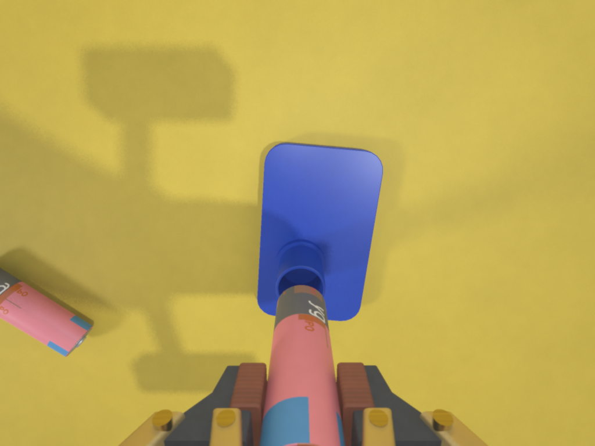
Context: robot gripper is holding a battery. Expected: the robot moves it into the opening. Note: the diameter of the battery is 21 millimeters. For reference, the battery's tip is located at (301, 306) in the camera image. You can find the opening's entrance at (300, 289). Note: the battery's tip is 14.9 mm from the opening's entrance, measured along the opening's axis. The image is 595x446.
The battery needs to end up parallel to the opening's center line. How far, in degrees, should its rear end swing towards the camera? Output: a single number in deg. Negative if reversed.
0
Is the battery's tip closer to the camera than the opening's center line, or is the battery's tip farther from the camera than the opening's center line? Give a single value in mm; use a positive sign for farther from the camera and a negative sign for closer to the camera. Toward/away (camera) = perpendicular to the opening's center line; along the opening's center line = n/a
0.0
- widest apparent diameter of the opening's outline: 45 px
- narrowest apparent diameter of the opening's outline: 40 px
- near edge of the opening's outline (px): (300, 268)
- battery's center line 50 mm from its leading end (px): (301, 404)
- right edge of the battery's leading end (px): (325, 306)
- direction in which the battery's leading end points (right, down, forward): [0.01, -0.31, 0.95]
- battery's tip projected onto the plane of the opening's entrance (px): (301, 289)
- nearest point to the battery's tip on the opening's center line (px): (300, 306)
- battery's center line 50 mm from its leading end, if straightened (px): (301, 404)
